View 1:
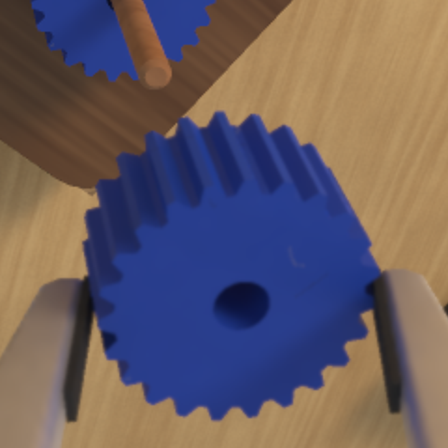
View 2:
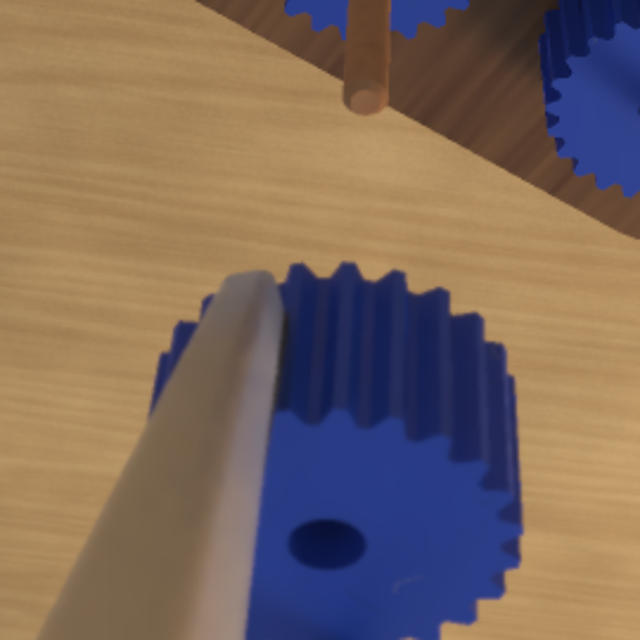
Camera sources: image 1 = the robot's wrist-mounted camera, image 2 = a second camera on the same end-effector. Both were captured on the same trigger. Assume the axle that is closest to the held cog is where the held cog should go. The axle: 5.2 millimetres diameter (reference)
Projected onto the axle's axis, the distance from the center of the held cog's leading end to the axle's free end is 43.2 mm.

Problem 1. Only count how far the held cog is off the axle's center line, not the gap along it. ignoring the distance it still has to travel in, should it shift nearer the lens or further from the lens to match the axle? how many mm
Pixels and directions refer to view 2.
nearer the lens, 0.8 mm

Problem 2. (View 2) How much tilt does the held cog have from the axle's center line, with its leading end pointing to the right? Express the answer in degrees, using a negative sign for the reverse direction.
0

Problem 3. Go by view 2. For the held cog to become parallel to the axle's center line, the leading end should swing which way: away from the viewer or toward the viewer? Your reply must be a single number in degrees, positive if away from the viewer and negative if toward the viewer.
0

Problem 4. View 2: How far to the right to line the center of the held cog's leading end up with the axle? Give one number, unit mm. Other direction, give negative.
1.5
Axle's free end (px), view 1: (156, 76)
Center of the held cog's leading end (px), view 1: (213, 229)
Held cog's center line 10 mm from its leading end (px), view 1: (229, 272)
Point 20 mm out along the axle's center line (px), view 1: (178, 135)
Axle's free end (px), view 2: (365, 102)
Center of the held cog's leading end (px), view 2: (336, 394)
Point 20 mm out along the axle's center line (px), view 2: (360, 220)
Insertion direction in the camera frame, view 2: [-0.03, -0.60, 0.80]
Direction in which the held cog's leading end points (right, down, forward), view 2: [-0.02, -0.60, 0.80]
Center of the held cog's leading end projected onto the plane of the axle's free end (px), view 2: (351, 107)
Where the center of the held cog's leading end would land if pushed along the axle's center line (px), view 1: (159, 86)
